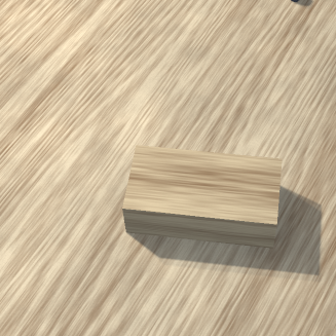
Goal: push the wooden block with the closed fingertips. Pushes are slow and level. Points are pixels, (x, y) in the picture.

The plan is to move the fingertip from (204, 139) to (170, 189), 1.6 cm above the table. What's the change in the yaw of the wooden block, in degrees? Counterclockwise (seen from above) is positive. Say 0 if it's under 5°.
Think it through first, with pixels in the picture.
In the picture, it goes mostly down.
The center of mass is at (203, 195).
The push's line passes left of the center of mass.
Pushing down, left of the center of mass, turns it counterclockwise.
Answer: 38
